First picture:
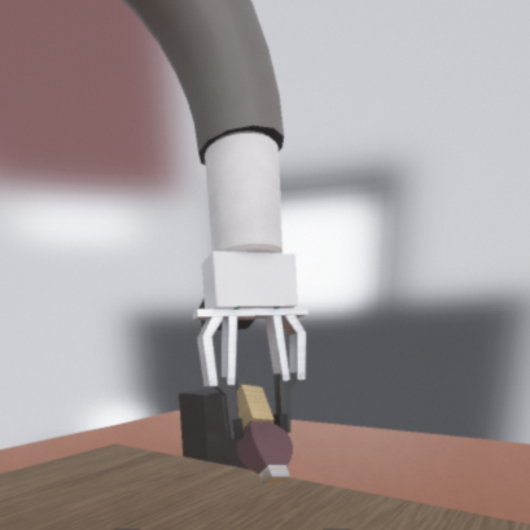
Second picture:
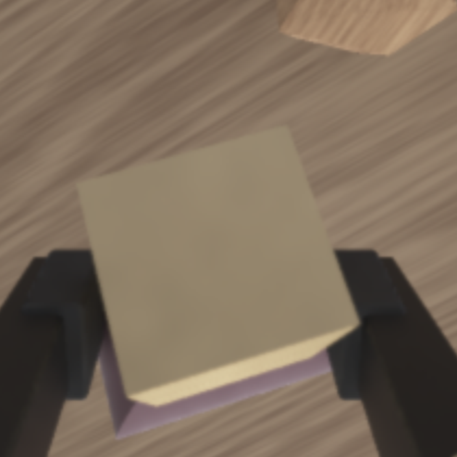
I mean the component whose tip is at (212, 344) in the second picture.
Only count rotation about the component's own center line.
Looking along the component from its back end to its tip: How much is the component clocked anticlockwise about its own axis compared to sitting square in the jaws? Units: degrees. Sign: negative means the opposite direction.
17
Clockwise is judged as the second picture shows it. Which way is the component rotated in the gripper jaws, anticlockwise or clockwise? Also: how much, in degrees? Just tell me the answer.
17 deg anticlockwise
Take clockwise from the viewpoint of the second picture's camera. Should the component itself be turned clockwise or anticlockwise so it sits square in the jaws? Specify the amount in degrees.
17 deg clockwise
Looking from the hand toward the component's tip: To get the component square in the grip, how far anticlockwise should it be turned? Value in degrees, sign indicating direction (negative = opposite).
-17
